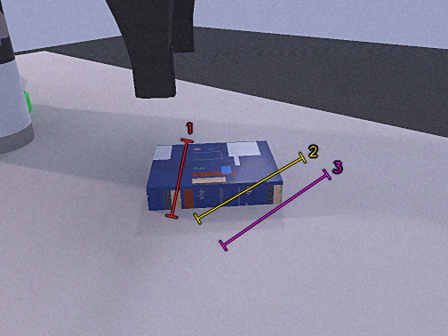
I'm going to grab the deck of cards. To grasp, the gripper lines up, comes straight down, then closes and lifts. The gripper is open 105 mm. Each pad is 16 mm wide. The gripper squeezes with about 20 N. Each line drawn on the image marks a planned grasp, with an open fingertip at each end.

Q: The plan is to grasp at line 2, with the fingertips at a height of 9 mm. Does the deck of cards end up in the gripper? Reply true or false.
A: false
